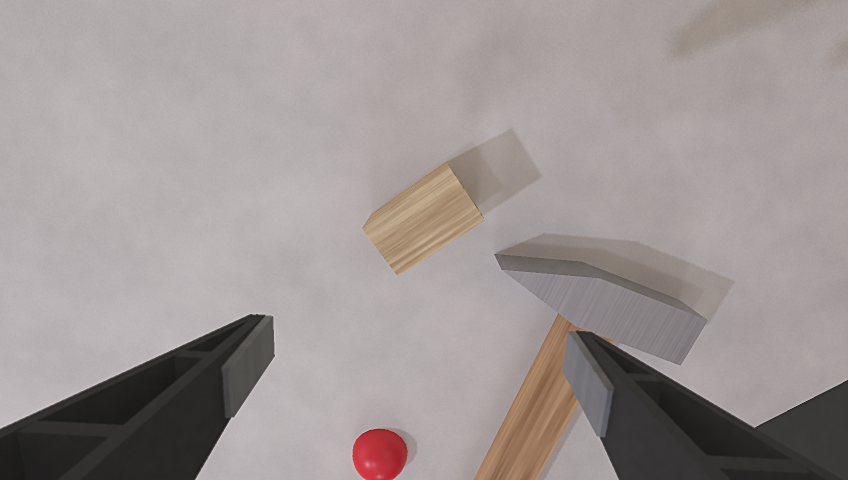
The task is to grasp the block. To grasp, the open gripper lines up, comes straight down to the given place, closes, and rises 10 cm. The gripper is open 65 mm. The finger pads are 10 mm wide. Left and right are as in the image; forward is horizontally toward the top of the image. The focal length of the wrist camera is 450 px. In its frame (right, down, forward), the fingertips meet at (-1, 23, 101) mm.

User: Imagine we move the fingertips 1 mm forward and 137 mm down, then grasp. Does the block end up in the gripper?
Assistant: Yes
